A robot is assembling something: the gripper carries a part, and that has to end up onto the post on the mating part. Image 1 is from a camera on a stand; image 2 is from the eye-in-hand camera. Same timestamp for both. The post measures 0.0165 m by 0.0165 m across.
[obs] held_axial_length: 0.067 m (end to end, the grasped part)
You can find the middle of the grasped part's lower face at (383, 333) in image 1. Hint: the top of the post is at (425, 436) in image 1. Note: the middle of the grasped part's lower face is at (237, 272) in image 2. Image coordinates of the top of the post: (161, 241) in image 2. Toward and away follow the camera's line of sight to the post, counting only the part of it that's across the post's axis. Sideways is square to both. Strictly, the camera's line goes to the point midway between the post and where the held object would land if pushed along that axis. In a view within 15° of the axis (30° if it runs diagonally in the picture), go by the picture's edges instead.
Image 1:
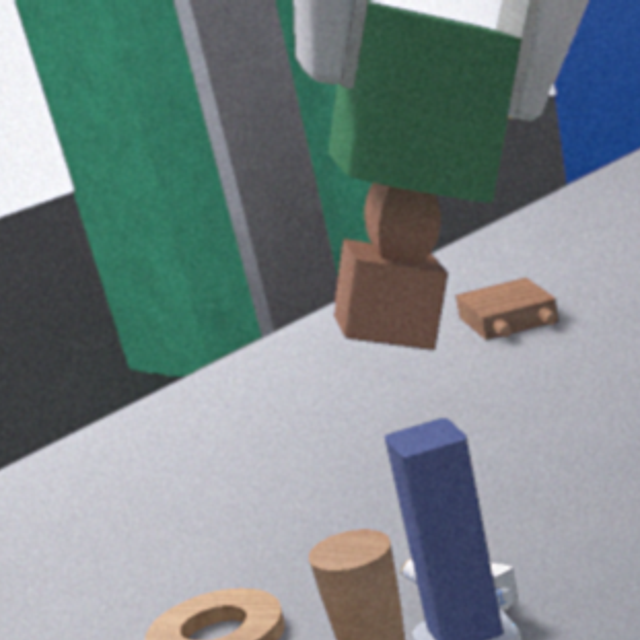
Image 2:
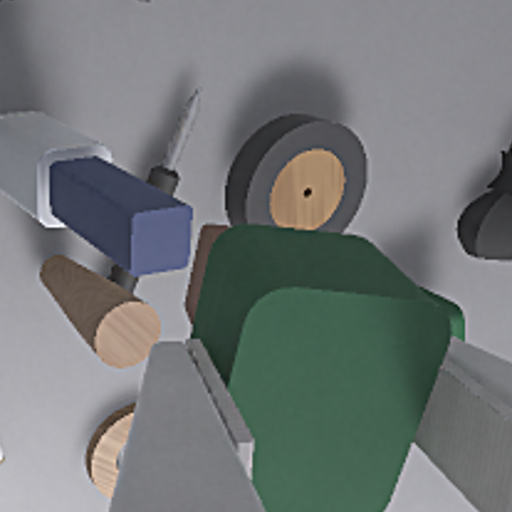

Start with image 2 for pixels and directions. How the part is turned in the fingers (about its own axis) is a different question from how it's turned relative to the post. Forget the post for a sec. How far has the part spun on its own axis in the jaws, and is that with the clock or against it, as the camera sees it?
8 degrees with the clock

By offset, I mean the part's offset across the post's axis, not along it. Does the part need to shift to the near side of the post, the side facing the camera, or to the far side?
near

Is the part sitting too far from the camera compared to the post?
Yes

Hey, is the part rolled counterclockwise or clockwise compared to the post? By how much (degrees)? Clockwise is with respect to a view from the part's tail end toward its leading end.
Clockwise, 8°

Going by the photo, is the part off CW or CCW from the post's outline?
It's off 8° CW.

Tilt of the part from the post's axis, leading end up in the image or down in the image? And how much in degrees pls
Up, 11°

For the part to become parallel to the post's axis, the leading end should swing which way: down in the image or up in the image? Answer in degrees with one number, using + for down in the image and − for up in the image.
11

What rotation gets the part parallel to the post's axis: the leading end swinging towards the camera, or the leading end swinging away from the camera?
Towards

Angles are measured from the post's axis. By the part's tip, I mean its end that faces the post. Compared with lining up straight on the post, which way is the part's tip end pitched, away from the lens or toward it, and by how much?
Away from the lens, 18°
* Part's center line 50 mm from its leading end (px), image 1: (419, 102)
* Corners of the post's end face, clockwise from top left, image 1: (382, 435), (445, 416), (469, 437), (403, 457)
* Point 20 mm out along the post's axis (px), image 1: (408, 356)
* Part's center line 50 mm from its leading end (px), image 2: (293, 369)
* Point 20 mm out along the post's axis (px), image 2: (202, 267)
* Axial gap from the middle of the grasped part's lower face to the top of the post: 27.1 mm
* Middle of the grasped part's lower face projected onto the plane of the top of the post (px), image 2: (178, 236)
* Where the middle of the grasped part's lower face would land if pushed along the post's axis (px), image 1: (407, 442)

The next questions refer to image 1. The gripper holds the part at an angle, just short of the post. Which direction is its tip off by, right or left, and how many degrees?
Left, 21 degrees
